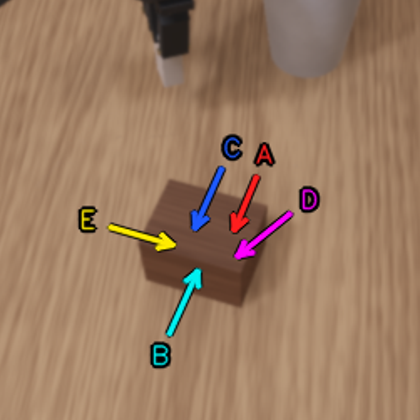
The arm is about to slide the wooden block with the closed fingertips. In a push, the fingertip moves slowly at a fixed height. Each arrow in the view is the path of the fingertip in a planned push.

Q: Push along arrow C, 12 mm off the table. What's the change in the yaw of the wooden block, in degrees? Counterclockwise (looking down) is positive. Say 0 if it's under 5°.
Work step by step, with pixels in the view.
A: The push goes from (221, 168) to (195, 227).
In the view, it goes mostly down.
The center of mass is at (205, 243). Projected to the push's height, it's at (205, 251).
The push's line passes left of the center of mass.
Pushing down, left of the center of mass, turns it counterclockwise.
Answer: 22
